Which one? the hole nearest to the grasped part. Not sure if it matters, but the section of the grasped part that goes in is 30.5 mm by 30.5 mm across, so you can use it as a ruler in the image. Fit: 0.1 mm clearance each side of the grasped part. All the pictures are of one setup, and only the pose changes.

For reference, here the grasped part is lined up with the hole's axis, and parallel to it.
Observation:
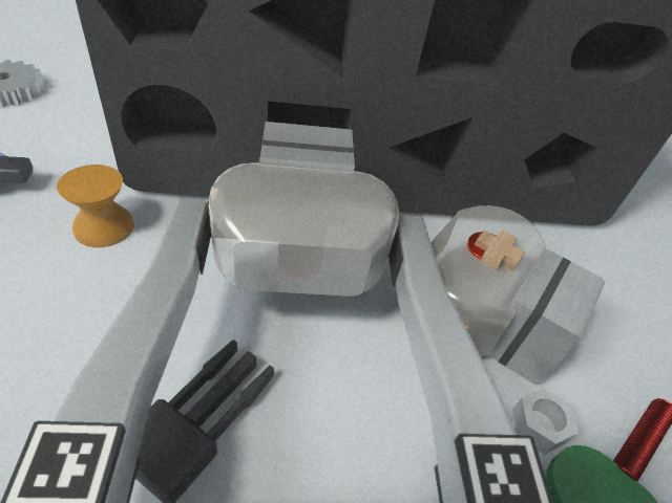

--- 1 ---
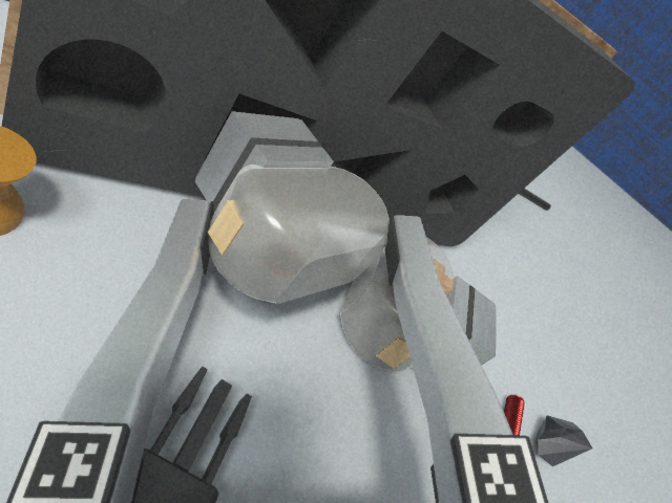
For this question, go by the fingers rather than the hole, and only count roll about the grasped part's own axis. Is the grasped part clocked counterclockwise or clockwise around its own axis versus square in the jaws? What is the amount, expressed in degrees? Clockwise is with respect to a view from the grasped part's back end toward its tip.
33° clockwise
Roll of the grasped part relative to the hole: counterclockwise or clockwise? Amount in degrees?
2° clockwise
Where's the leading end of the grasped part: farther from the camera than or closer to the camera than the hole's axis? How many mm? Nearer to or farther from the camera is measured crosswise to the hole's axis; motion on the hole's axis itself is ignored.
3.5 mm closer
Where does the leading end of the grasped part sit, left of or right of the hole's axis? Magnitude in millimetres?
5.1 mm left
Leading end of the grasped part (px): (247, 147)

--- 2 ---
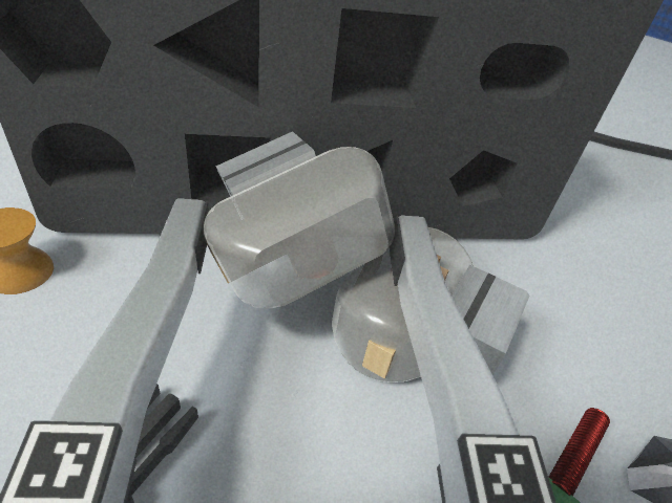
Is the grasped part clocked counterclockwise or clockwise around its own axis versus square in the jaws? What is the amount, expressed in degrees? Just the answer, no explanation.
23° counterclockwise
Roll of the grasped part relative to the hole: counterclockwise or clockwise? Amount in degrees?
20° counterclockwise
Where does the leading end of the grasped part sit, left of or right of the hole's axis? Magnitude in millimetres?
14.8 mm right
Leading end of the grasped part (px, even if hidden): (268, 182)
